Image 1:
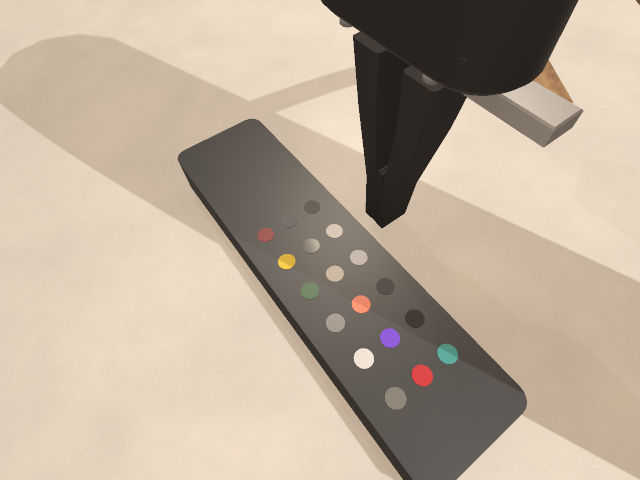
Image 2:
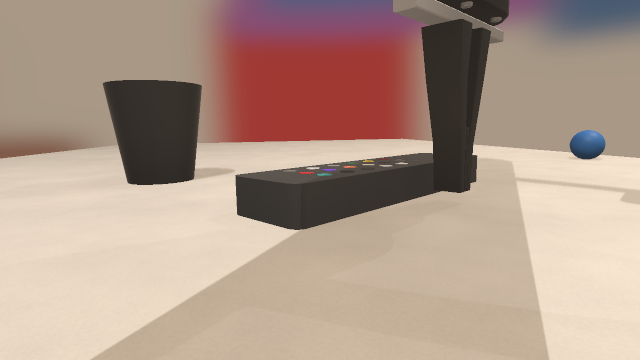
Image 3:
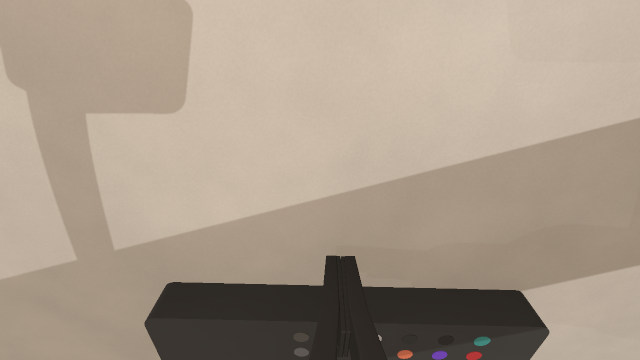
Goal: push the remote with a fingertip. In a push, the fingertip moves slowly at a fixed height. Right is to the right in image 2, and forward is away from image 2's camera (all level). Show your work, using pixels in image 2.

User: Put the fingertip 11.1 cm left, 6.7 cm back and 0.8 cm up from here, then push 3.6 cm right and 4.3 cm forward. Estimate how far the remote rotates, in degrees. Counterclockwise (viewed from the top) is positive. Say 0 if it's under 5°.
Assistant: Center of mass: (380, 178)
Path: (199, 204) to (307, 183)
The line of the push goes through the center of mass.
That leaves almost no lever to turn it.
Answer: 0
